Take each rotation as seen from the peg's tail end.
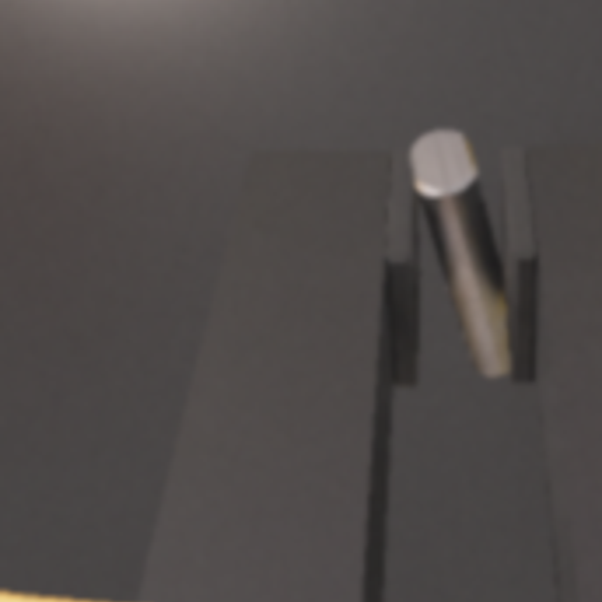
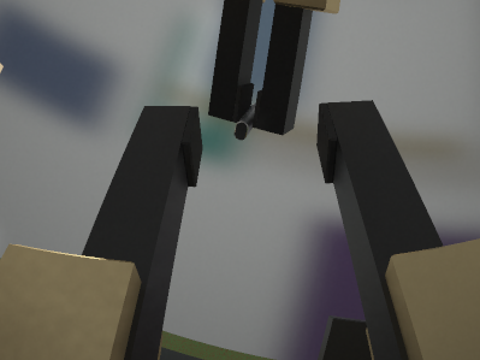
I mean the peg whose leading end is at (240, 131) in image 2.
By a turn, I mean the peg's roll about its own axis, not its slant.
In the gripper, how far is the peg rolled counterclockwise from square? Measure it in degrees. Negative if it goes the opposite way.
9
